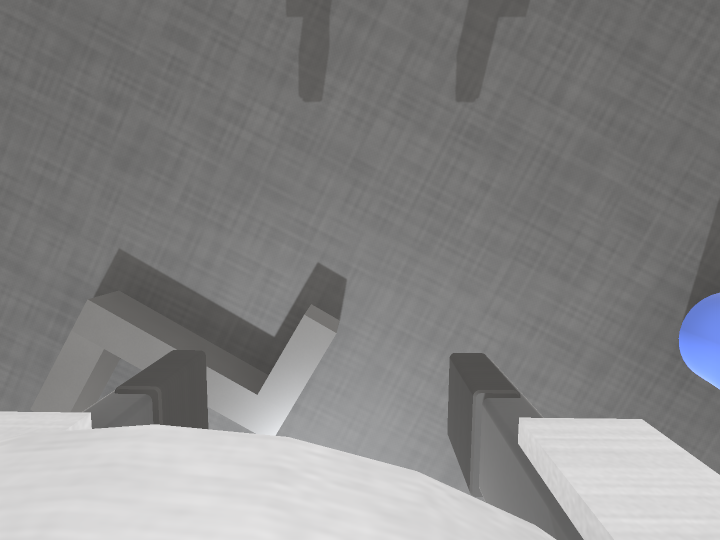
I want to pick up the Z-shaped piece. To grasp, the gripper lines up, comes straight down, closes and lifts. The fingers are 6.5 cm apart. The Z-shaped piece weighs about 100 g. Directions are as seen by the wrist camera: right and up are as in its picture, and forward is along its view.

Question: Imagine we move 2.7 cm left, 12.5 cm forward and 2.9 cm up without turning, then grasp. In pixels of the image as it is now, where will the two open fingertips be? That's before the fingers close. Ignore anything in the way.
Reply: (238, 277) and (354, 278)

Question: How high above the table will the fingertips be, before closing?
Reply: 0.5 cm

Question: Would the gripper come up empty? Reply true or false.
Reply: true
